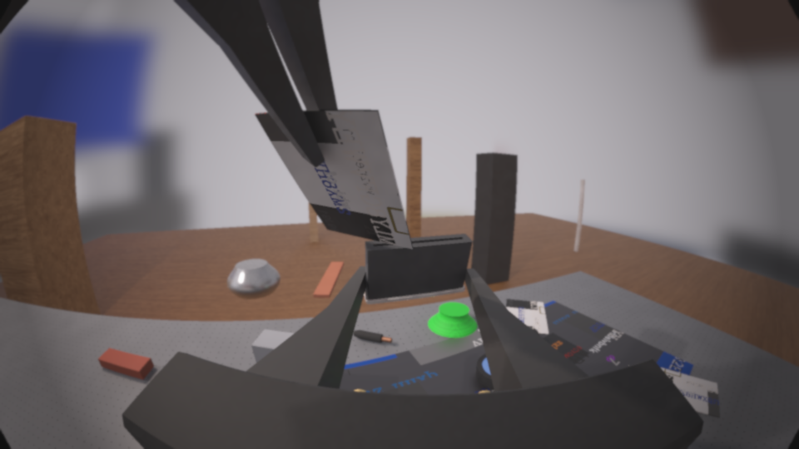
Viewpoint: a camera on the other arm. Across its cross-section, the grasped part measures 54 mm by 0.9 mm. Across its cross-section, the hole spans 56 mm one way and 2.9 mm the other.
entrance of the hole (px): x=420, y=241
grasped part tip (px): x=367, y=238
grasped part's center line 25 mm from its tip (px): x=354, y=212
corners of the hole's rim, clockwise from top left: x=372, y=244, x=462, y=236, x=464, y=239, x=373, y=246
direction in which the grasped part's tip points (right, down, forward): [0.16, 0.54, 0.82]
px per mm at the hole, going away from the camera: 0.8
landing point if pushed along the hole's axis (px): x=367, y=242

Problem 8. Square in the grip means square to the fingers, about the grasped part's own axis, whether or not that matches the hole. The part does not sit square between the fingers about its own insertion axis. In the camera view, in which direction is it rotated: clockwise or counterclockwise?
Counterclockwise

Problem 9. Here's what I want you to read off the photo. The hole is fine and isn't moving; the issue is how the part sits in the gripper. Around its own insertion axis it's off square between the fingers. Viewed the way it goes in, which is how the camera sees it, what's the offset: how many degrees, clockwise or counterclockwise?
26 degrees counterclockwise

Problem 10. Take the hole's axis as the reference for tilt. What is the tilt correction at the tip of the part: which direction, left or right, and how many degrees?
Left, 11°

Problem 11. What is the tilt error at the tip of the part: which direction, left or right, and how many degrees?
Right, 11°

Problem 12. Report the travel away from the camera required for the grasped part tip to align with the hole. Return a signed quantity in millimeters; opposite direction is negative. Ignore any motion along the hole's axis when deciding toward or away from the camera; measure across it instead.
4

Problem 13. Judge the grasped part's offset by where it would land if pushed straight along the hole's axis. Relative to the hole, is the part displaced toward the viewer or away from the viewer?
Toward the viewer

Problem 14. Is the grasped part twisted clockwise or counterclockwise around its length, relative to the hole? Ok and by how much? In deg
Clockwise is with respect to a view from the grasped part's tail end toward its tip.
34 deg clockwise

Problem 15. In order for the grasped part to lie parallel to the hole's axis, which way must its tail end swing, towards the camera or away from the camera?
away
